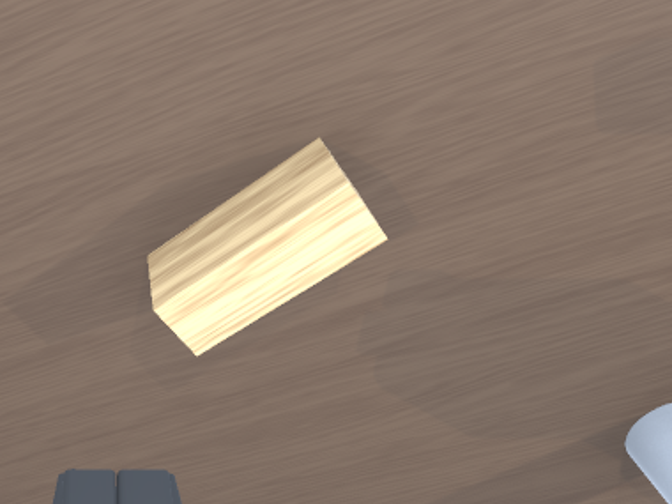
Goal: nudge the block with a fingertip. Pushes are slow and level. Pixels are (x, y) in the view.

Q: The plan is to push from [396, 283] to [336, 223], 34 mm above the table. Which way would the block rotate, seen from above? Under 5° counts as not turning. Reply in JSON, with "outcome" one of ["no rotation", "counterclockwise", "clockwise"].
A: {"outcome": "counterclockwise"}
